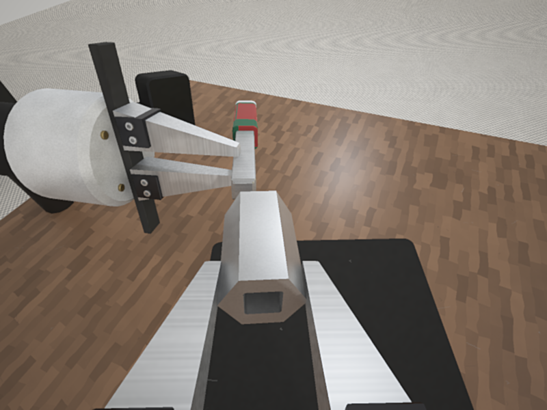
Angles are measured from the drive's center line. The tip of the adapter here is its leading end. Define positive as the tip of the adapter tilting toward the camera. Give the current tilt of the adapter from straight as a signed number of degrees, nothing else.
5
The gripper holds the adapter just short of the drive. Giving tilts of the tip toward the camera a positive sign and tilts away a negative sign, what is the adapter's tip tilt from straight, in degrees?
+5°
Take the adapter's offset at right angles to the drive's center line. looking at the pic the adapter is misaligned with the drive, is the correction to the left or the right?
to the left
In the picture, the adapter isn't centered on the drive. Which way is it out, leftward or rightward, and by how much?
Rightward, 7.0 mm
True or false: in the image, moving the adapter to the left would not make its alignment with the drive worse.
True
